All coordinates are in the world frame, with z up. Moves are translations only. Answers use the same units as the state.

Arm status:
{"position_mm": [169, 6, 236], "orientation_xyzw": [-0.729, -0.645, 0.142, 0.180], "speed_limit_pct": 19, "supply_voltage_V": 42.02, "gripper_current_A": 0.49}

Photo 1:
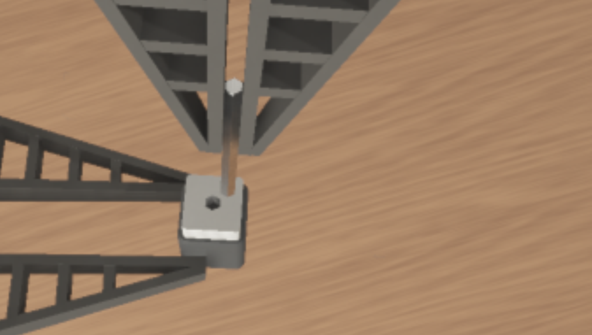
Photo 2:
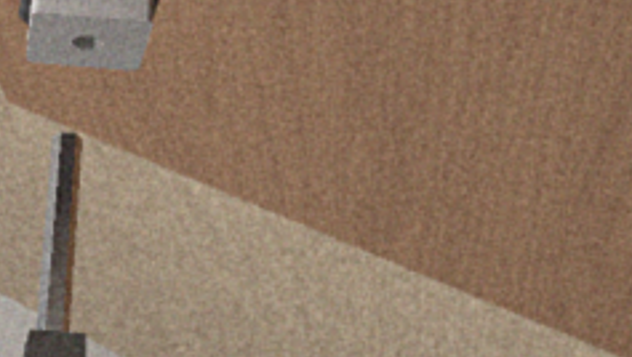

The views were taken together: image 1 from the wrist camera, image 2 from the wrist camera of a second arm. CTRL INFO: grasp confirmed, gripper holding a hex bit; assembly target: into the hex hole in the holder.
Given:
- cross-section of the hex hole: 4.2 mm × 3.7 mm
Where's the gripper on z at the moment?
236 mm

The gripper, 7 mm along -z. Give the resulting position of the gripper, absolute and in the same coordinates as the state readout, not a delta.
[169, 6, 229]
